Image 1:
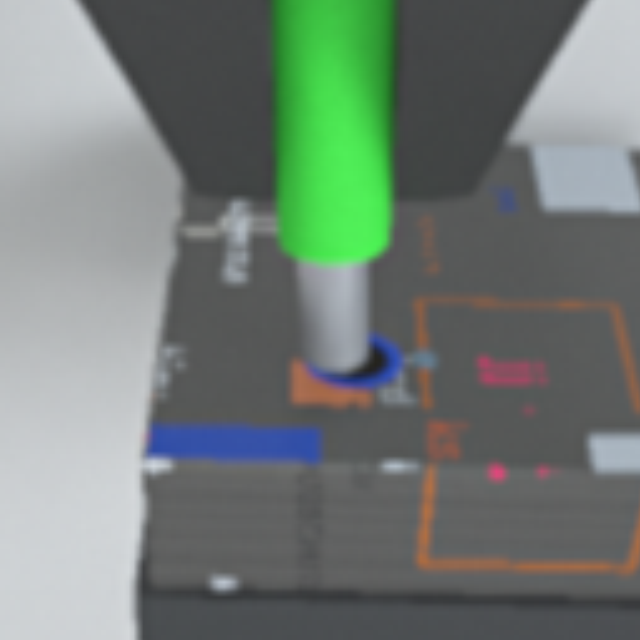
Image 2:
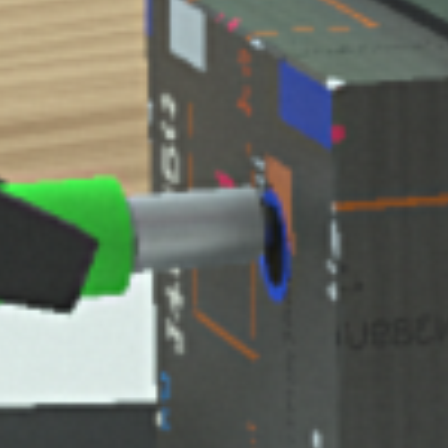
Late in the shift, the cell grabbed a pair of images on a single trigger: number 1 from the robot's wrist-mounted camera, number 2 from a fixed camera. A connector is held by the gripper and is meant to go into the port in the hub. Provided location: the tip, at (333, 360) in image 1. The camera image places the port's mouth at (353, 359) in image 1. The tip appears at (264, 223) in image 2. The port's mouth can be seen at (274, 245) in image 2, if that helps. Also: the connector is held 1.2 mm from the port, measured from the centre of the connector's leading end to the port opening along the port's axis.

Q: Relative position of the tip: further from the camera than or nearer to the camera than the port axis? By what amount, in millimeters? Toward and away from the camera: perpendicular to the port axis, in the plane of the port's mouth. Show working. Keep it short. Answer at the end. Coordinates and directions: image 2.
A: Image 2: tip at (264, 223), port at (274, 245)
Image 1: tip at (333, 360), port at (353, 359)
Let g be the gap along the axis, d the offset away from image 2's camera, and s the offset downward in image 2
s ≈ -1.6 mm
In image 2 it looks 0.6 mm out along the axis: 0.97 g + 0.26 d = 0.6
In image 1 it looks -1.7 mm across the axis (right is positive): 0.97 d - 0.24 s = -1.7
Solving: g = 1.2 mm, d = -2.1 mm
Answer: nearer, 2.1 mm

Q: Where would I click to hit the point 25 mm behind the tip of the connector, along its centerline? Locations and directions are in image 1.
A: (333, 46)

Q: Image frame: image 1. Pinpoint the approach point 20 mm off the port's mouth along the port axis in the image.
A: (365, 123)

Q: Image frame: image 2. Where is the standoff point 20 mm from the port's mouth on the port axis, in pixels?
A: (2, 265)

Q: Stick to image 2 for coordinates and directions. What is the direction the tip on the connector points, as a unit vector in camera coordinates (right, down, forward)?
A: [0.91, -0.09, 0.40]

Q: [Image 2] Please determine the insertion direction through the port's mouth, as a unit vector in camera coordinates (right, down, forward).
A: [0.92, -0.08, 0.37]

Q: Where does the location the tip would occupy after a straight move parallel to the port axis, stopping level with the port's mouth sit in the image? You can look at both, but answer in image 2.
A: (279, 222)

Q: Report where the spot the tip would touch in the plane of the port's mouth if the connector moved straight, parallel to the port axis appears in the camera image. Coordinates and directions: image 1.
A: (333, 373)

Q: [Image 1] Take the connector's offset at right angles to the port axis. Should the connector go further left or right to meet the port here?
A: right

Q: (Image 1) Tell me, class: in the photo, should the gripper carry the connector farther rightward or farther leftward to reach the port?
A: It should carry it farther rightward.
